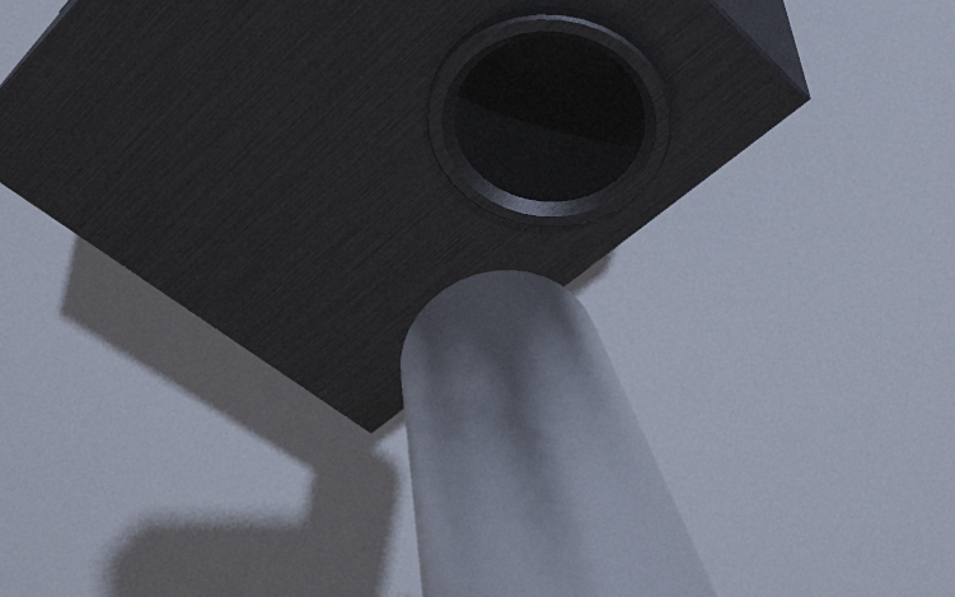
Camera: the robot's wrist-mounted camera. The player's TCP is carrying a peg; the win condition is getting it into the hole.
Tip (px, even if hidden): (499, 353)
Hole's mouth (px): (549, 128)
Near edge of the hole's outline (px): (557, 42)
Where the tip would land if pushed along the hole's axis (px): (522, 125)
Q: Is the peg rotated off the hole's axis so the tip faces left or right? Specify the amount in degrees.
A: Left, 9.7°
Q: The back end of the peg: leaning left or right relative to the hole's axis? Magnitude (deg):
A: Right, 9.7°
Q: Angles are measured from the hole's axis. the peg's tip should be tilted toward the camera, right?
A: yes
